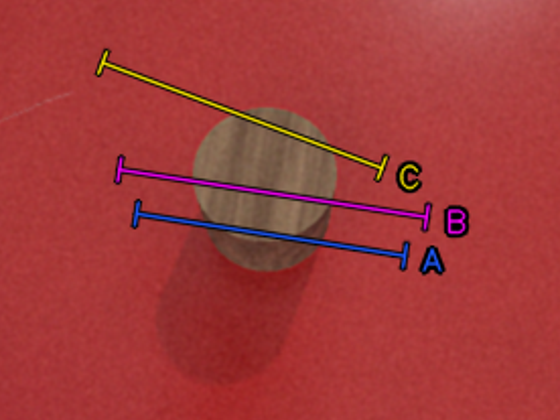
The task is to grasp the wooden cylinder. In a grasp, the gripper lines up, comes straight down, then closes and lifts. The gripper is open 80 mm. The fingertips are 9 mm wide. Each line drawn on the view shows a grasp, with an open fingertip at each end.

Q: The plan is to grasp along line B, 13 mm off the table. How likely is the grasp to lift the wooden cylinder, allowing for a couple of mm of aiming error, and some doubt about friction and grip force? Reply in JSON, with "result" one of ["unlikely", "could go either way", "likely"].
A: {"result": "likely"}
